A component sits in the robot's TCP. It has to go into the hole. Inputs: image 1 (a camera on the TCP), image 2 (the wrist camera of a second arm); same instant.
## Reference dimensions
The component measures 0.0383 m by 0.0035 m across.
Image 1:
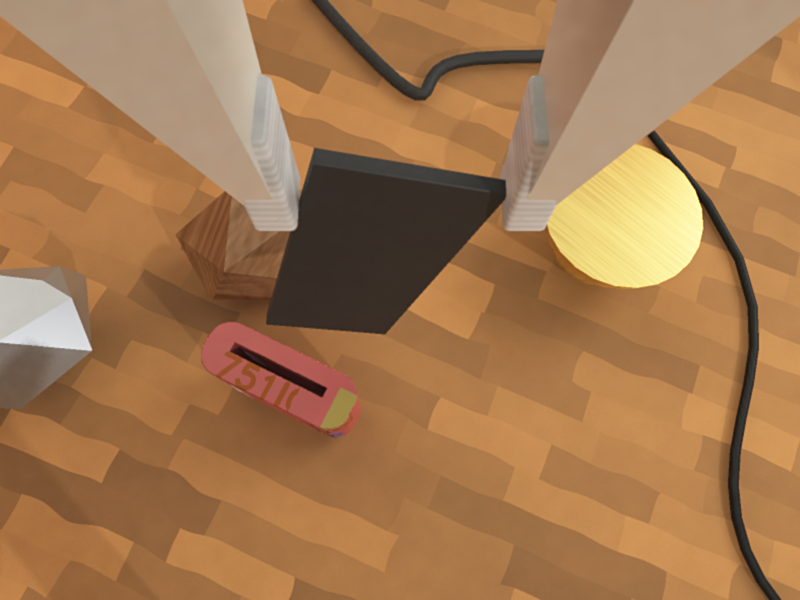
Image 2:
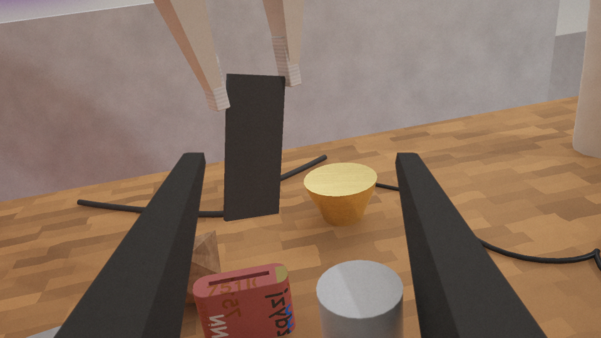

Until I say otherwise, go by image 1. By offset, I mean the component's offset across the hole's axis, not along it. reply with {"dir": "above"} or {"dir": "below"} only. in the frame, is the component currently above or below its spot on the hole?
{"dir": "above"}
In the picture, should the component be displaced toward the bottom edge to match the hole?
Yes
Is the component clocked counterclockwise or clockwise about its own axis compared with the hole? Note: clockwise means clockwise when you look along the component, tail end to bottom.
Counterclockwise
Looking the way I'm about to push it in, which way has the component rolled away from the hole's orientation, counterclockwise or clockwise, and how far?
Counterclockwise, 26°.
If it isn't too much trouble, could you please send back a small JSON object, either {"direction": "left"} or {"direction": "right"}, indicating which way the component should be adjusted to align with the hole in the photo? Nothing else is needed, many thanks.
{"direction": "left"}
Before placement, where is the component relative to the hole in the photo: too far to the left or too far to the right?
It's too far to the right.
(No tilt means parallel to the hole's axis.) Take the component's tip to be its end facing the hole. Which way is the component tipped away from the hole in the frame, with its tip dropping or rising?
dropping
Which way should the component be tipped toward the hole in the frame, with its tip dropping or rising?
rising
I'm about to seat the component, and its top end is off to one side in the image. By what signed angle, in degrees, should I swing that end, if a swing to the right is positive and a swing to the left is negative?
-15°
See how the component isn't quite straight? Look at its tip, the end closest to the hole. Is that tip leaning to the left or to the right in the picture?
Left
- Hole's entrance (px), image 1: [277, 369]
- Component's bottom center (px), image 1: [327, 324]
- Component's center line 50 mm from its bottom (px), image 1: [365, 259]
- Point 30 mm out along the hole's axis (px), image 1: [262, 353]
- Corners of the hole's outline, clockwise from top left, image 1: [234, 342], [327, 387], [322, 397], [229, 351]
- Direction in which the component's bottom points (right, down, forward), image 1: [-0.29, 0.36, 0.89]
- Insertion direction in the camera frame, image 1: [-0.03, 0.29, 0.96]
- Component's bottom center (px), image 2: [252, 216]
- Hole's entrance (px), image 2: [238, 278]
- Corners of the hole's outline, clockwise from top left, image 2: [208, 281], [268, 270], [269, 274], [208, 285]
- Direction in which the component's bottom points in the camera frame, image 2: [-0.06, 0.97, 0.22]
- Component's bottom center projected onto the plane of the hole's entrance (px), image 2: [259, 258]
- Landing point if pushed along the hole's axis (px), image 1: [334, 346]
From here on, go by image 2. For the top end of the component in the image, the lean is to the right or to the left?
right
